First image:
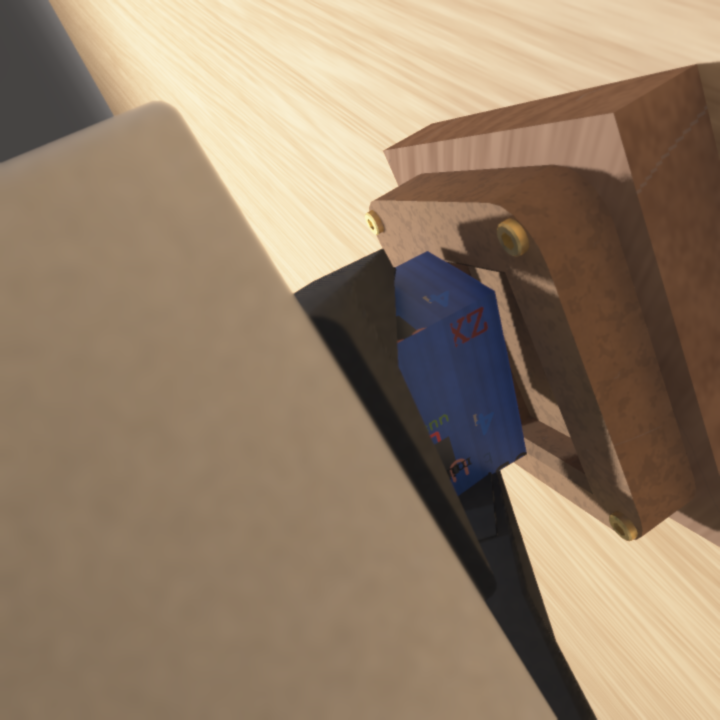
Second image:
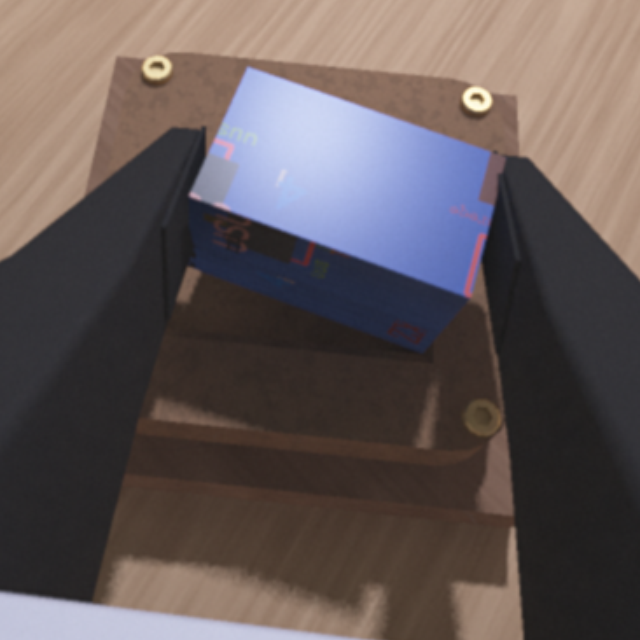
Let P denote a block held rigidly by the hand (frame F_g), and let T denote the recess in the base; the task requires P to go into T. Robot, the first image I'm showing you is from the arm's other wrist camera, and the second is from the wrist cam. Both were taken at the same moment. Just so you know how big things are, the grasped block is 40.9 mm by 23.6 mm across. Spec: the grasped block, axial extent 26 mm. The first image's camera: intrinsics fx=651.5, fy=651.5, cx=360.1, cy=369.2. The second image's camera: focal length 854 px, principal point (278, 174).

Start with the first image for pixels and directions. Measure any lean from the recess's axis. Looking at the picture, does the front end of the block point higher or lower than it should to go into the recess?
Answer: lower

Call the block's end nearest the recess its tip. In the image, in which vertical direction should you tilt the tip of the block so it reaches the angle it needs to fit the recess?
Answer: Up

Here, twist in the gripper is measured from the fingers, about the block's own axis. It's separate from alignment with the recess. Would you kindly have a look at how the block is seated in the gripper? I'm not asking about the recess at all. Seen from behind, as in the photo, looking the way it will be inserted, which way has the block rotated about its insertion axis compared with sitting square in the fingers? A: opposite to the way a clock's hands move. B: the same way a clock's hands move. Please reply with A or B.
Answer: B

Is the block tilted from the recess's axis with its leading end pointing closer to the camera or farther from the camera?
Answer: Farther

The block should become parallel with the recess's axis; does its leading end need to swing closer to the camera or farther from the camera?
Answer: Closer

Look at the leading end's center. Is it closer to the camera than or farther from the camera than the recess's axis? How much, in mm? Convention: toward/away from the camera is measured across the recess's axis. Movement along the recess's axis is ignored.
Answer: Closer, 3.1 mm

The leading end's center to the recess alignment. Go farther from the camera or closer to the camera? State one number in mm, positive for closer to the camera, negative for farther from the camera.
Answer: -3.1

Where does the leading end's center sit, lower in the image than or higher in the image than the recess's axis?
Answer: Higher

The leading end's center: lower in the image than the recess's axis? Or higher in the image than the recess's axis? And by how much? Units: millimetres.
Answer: Higher, 5.6 mm

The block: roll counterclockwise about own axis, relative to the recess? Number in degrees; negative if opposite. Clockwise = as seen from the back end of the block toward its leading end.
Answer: -14

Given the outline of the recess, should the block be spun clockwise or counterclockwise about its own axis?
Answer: Counterclockwise

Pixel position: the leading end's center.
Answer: (478, 354)

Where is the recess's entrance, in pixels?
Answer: (503, 369)

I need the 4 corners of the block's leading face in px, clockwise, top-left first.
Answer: (427, 250), (495, 290), (527, 454), (465, 400)

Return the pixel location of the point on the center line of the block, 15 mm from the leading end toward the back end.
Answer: (416, 388)

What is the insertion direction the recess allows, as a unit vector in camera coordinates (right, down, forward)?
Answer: [0.84, -0.52, 0.17]

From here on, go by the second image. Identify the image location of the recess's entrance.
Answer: (287, 252)

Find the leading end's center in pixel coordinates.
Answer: (325, 247)

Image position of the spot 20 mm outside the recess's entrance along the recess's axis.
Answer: (293, 201)

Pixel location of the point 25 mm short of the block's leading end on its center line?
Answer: (351, 180)

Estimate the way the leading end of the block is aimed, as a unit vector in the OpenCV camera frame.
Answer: [-0.10, 0.47, 0.88]

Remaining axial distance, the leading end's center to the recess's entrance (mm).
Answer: 3.8 mm

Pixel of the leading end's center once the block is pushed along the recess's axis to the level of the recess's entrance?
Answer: (323, 256)

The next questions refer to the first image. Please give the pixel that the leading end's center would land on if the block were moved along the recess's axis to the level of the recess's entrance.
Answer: (493, 344)

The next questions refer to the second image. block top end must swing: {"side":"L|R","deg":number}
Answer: {"side":"L","deg":4}
